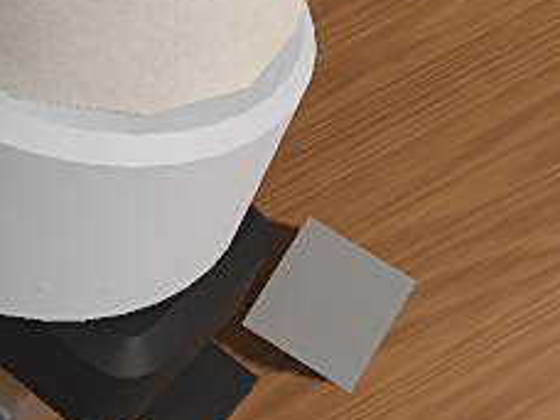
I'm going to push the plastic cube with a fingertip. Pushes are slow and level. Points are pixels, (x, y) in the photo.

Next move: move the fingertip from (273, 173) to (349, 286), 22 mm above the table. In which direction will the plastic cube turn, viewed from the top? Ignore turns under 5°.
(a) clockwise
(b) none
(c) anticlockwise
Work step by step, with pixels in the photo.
In the photo, it goes mostly down.
The center of mass is at (330, 305).
The push's line passes right of the center of mass.
Pushing down, right of the center of mass, turns it clockwise.
Answer: a
